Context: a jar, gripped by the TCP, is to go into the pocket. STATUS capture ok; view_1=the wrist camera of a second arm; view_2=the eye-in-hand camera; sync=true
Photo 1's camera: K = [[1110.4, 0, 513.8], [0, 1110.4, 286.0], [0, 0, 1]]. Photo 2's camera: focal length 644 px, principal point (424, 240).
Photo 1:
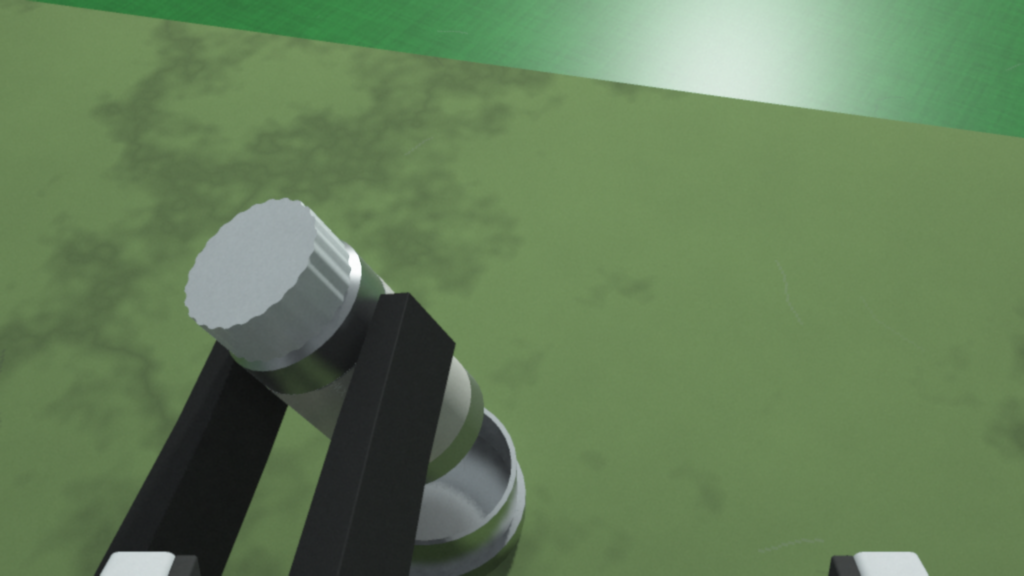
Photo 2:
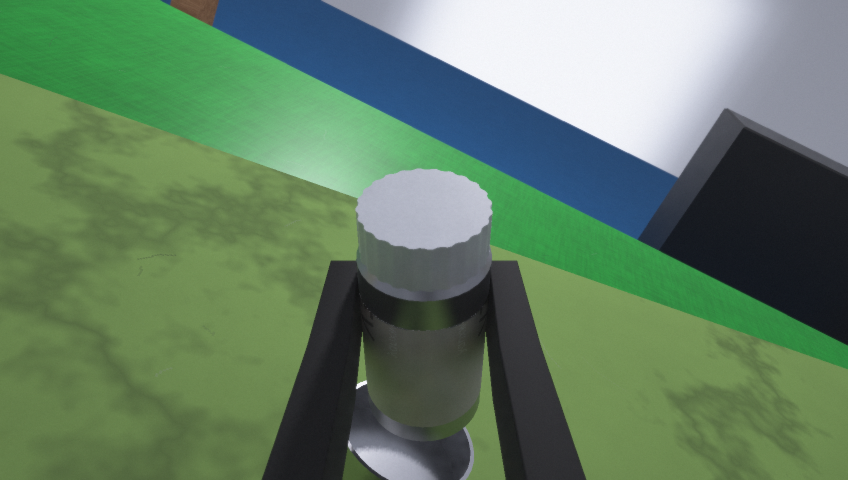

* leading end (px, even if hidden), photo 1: (427, 428)
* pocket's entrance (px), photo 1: (427, 465)
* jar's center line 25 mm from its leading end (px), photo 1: (370, 375)
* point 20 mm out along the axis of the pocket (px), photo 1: (421, 416)
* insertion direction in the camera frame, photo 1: [0.02, 0.67, 0.74]
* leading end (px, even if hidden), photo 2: (424, 397)
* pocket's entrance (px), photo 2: (408, 431)
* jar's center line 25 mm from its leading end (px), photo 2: (424, 338)
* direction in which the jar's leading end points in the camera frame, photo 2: [0.00, 0.78, 0.63]
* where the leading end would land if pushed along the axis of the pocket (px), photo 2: (408, 425)
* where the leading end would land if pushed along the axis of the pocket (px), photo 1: (430, 457)
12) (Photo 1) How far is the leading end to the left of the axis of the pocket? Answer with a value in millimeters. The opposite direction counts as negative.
-1.0
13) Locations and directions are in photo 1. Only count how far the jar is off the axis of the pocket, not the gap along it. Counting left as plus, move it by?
1.0 mm
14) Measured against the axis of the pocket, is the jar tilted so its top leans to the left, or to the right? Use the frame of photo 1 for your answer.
left
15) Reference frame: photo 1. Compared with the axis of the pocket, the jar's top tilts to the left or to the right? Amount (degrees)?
25 degrees left
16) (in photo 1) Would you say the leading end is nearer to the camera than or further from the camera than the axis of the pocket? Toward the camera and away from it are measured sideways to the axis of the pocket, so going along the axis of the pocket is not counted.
further
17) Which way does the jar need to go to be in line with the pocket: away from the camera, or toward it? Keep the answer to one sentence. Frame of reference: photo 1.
It needs to go toward the camera.
